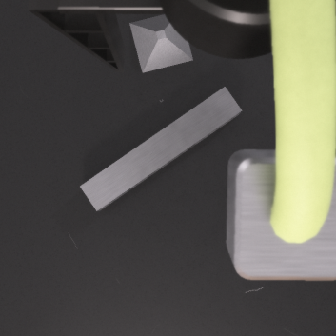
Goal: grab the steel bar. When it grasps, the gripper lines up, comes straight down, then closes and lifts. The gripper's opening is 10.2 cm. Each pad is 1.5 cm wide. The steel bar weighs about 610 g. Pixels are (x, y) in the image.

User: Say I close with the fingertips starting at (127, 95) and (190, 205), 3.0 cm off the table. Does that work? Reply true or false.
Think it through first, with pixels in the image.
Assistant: Way in: clear.
Between the pads: nothing. They close 0.8 cm short of it.
Answer: false
